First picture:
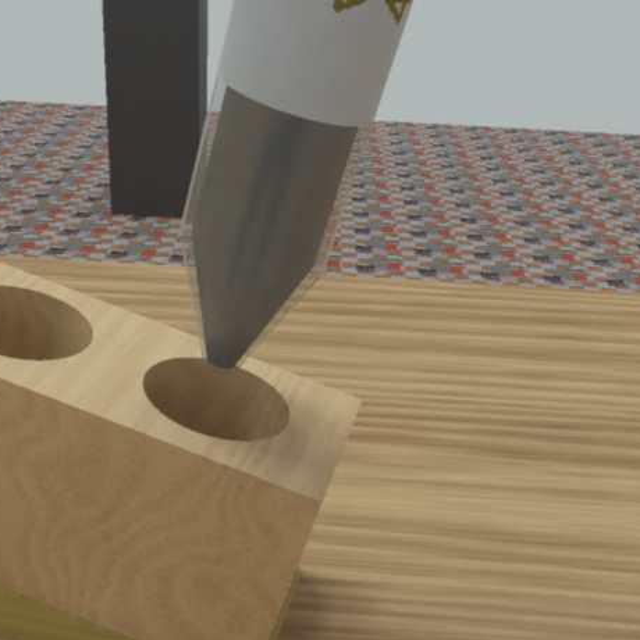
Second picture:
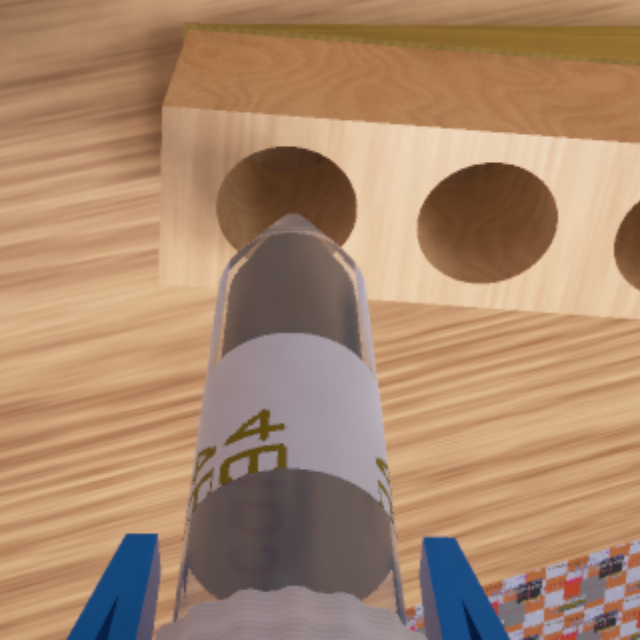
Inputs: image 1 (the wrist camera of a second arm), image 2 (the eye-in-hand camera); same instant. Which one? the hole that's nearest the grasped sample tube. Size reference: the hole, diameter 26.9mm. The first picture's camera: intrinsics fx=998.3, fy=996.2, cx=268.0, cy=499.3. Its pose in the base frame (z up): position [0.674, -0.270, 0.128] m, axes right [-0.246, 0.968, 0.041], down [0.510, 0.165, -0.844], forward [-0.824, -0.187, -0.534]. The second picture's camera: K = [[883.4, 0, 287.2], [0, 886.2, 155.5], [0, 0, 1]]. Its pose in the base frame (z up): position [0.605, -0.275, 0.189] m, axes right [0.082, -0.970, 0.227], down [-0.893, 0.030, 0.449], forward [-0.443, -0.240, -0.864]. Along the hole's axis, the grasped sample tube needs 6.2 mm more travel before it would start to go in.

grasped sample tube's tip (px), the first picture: [219, 364]
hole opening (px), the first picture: [217, 397]
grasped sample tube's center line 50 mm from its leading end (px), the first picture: [303, 71]
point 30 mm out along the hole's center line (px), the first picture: [262, 240]
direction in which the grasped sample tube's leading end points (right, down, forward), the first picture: [-0.27, 0.78, 0.56]
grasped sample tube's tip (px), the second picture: [292, 227]
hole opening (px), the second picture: [286, 210]
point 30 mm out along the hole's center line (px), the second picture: [284, 303]
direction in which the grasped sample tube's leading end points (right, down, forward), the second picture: [0.01, -0.44, 0.90]
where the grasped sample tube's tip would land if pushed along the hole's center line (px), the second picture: [292, 210]
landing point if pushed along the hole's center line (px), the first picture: [211, 394]
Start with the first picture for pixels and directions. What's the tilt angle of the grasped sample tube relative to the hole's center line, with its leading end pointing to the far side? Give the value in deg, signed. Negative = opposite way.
0.0
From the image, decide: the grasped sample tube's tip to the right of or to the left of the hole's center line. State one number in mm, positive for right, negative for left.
-1.1
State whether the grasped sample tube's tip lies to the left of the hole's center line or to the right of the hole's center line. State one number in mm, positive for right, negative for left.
-1.1
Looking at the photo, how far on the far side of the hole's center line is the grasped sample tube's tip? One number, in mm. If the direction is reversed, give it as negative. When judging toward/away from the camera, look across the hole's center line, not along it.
0.2
